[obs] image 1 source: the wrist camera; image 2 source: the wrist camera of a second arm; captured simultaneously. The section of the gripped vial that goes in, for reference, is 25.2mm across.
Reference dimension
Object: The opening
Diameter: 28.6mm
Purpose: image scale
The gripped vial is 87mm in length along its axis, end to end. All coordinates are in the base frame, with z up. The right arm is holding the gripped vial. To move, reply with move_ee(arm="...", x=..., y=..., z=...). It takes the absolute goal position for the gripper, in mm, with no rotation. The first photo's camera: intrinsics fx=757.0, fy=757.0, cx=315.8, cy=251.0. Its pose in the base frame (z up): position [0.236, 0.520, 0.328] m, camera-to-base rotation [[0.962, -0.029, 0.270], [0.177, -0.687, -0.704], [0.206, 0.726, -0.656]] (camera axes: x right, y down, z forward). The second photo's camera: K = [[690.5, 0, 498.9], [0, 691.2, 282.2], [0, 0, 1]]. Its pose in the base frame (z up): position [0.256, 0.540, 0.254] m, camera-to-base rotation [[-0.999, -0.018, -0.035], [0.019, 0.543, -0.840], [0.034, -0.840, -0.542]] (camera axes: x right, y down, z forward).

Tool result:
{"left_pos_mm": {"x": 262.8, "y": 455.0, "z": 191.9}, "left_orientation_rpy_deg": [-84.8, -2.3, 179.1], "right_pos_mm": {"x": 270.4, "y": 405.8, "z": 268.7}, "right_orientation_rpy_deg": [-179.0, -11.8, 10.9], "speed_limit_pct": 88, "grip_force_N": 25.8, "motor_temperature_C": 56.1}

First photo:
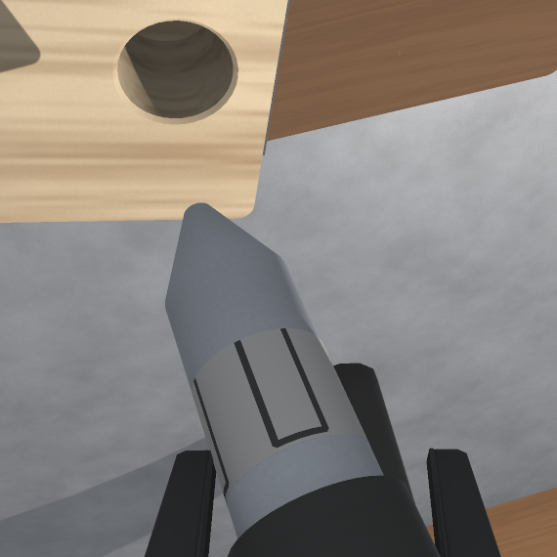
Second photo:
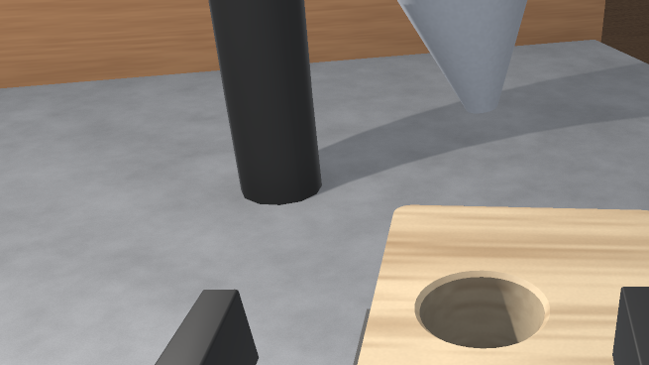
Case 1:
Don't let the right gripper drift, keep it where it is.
move_ee(arm="right", x=270.4, y=405.8, z=268.7)
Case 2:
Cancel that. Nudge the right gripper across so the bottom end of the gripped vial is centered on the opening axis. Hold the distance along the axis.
move_ee(arm="right", x=269.3, y=411.1, z=268.7)
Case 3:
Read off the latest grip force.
25.8 N
